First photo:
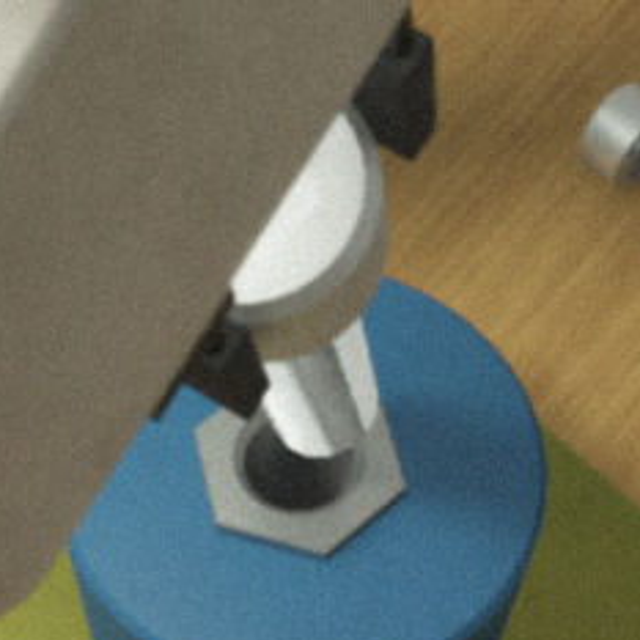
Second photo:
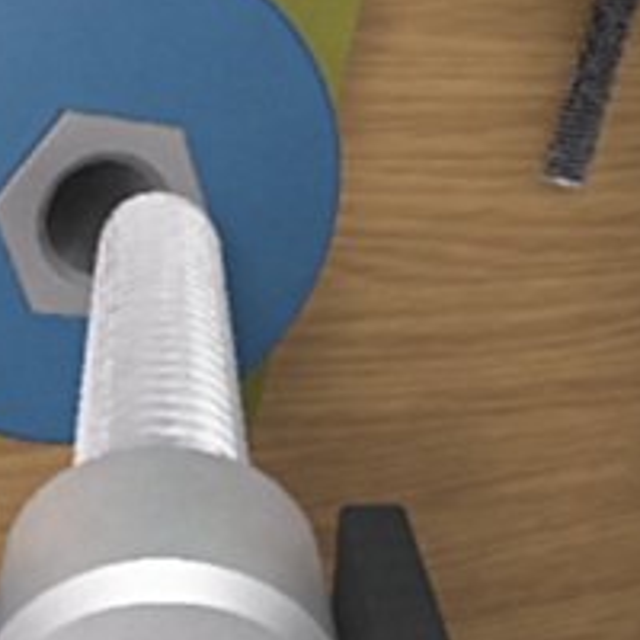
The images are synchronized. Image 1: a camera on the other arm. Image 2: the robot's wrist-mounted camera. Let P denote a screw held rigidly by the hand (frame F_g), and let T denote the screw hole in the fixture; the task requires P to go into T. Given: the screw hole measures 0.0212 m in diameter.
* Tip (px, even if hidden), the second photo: (159, 247)
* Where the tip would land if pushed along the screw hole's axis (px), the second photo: (135, 225)
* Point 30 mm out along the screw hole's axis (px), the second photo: (165, 279)
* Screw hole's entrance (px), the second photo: (107, 222)
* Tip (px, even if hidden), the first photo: (323, 404)
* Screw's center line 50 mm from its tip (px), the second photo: (160, 405)
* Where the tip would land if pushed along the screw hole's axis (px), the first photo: (320, 440)
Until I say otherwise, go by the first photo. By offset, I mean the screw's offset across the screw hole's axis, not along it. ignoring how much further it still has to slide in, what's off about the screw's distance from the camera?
it's too far
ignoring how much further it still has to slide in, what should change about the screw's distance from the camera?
make it closer
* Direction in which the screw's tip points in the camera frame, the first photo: [0.13, 0.08, 0.99]
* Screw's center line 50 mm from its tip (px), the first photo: (293, 320)
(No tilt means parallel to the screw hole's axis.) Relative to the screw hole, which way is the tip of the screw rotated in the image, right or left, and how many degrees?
Right, 6 degrees
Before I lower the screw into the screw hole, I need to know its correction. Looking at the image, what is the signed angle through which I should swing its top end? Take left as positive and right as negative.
-6°
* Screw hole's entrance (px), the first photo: (299, 456)
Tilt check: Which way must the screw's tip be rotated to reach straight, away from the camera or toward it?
The tip must be rotated 19° toward the camera.
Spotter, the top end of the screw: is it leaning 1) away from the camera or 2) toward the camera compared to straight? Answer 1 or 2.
2
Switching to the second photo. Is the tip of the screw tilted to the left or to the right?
The tip is tilted to the right.
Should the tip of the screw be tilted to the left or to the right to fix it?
The tip should be tilted to the left.
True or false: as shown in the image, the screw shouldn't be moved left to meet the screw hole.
False
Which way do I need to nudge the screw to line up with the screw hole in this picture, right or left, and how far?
Left, 5.3 mm
